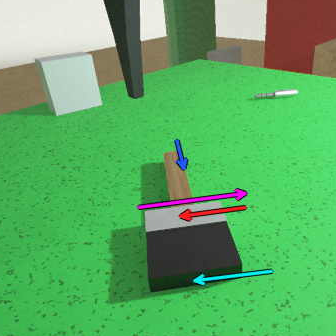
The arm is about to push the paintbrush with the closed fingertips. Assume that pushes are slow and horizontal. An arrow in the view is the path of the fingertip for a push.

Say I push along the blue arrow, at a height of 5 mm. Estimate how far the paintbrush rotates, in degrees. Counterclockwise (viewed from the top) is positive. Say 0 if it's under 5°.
0
